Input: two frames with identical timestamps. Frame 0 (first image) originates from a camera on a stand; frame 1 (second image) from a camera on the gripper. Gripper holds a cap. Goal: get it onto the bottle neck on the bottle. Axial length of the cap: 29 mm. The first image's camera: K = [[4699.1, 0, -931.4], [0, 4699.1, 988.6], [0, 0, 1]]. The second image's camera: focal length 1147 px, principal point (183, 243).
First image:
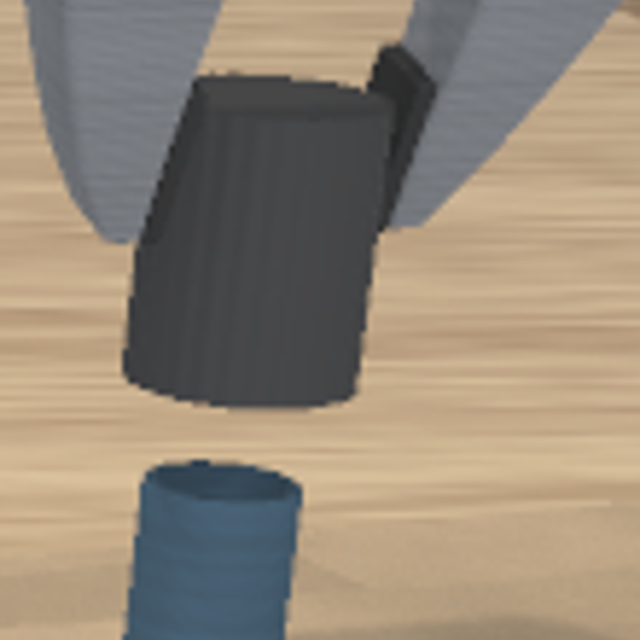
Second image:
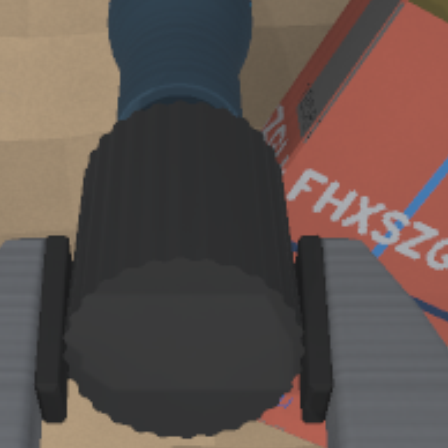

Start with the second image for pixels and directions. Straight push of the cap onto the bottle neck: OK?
Yes. It's lined up and straight, so push it straight on.
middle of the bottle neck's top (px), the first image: (222, 481)
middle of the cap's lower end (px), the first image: (238, 381)
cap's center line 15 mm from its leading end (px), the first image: (256, 233)
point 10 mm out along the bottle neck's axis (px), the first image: (234, 384)
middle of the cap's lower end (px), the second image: (183, 188)
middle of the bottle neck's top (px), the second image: (179, 142)
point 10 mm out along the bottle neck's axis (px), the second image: (179, 187)
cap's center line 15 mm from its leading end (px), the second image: (183, 267)
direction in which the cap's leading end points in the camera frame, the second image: [0.00, -0.59, 0.80]
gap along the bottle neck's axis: 10 mm
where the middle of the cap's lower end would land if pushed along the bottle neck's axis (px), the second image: (183, 141)
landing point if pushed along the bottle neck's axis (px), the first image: (226, 481)
